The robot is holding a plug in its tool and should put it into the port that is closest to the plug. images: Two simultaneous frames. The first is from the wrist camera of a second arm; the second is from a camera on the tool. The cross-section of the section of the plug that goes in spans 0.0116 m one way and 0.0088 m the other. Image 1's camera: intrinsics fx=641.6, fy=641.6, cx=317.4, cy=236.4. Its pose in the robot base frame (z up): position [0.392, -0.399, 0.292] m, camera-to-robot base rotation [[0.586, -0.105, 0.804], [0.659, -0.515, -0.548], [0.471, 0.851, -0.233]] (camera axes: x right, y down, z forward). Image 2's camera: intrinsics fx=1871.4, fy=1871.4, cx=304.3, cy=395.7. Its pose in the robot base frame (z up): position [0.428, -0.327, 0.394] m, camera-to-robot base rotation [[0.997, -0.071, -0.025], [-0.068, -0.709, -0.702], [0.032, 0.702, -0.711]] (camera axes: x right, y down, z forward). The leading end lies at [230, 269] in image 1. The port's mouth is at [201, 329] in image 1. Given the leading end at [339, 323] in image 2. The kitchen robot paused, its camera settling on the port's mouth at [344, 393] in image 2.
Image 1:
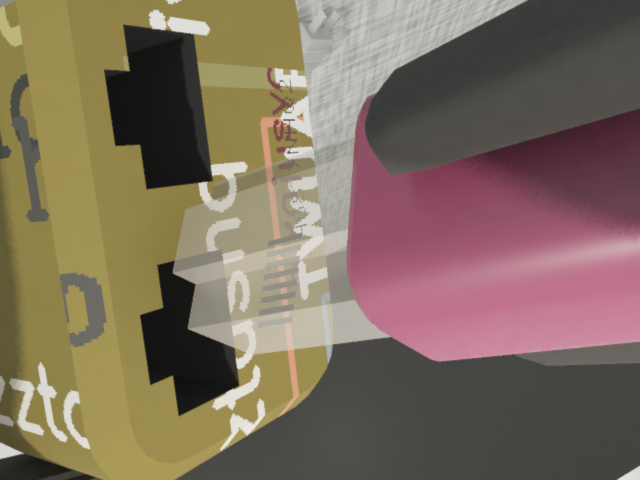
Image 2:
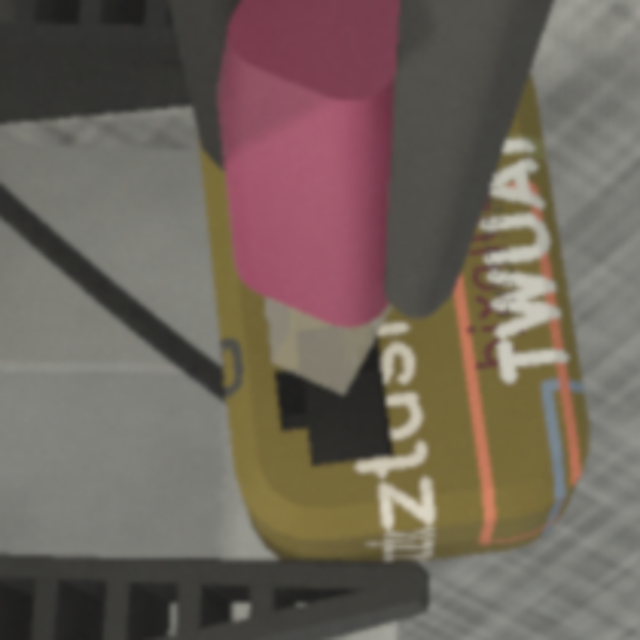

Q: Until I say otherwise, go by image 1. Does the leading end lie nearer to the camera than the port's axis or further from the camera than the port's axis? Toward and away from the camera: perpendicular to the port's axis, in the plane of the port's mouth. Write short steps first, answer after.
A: Image 1: leading end at [230, 269], port at [201, 329]
Image 2: leading end at [339, 323], port at [344, 393]
Let g be the gap along the axis, d the offset away from image 1's camera, and s the offset downward in image 1
s ≈ -4.8 mm
In image 1 it looks 1.7 mm out along the axis: 0.69 g + 0.72 d + 0.05 s = 1.7
In image 2 it looks 0.1 mm across the axis (right is positive): 0.97 d - 0.23 s = 0.1
Solving: g = 3.9 mm, d = -1.0 mm
So: Nearer

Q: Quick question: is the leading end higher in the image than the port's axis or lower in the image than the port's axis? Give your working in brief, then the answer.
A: Leading end at [230, 269], port at [201, 329]
Gap along the axis ≈ 3.9 mm
Pushed straight in, it lands at [195, 269]
Its miss has a component of 60.0 px toward the top of the picture
Scale that way ≈ 12.52 px/mm
Offset = 60.0 / 12.52 = 4.8 mm
So: Higher

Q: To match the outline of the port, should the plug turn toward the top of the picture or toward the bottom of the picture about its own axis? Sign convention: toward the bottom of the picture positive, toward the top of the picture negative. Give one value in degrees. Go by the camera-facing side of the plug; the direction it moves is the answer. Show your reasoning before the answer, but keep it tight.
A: Across its leading end, its midline runs from [218, 342] to [240, 203]
Matched to the port, that would run from [249, 342] to [211, 195]
So it's rolled about 33° toward the top of the picture
So: 33
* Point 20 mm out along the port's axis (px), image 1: [425, 349]
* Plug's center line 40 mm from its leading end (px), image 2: [339, 31]
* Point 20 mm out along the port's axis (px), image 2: [338, 321]
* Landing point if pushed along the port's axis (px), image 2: [340, 337]
